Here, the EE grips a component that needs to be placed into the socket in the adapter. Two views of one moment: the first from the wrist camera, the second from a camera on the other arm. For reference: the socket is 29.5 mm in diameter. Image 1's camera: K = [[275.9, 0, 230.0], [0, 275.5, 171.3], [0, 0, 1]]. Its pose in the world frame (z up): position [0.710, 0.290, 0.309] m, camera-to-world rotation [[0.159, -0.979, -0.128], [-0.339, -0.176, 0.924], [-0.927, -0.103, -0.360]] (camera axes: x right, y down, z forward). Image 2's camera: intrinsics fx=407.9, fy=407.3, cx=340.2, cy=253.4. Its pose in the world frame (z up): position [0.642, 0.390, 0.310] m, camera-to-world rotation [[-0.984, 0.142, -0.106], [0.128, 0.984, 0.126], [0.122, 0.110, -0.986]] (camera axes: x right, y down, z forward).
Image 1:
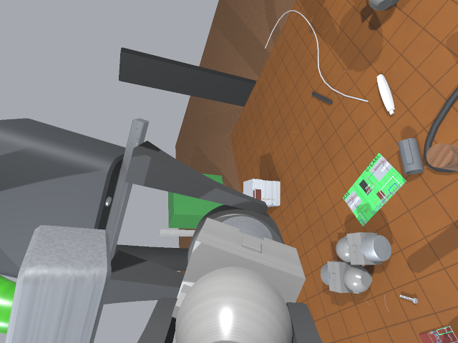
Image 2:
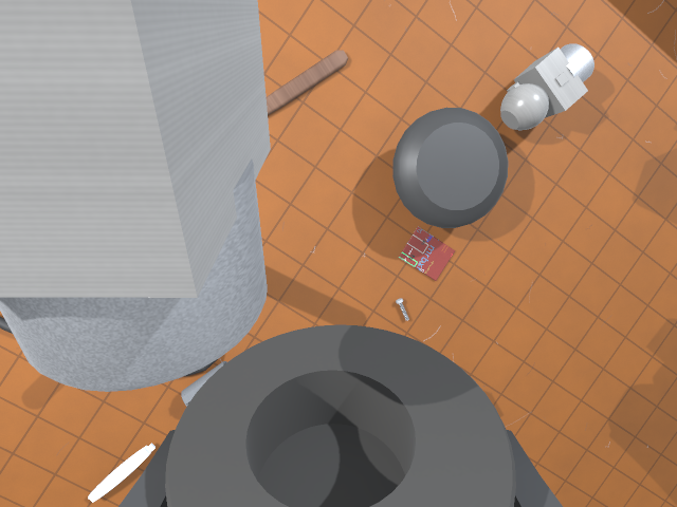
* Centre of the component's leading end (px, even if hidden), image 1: (242, 245)
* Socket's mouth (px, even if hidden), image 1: (235, 258)
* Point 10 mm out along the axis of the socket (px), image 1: (235, 267)
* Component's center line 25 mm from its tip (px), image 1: (239, 274)
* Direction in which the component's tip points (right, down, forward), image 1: [0.09, -0.18, 0.98]
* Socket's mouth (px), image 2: (331, 429)
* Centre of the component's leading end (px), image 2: (157, 308)
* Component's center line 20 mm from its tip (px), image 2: (115, 163)
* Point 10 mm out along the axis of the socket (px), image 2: (330, 387)
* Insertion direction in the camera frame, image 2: [0.00, 0.89, 0.46]
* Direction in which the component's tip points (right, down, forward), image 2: [0.00, 0.86, 0.52]
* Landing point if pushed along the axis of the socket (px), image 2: (193, 451)
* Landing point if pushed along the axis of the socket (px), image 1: (241, 221)
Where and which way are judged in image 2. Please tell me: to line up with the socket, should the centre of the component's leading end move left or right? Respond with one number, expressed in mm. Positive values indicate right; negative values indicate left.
23.1
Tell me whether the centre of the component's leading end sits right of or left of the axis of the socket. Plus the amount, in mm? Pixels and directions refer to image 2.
23.1 mm left
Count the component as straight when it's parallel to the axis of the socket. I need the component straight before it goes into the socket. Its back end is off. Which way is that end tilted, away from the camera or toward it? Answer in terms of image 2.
Toward the camera.
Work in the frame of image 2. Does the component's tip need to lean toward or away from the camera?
It needs to lean toward the camera.
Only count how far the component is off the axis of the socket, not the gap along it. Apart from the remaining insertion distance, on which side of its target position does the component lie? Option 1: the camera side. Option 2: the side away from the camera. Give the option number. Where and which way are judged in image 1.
1
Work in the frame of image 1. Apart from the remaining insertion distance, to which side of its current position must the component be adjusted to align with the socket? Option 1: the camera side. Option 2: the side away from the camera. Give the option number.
2
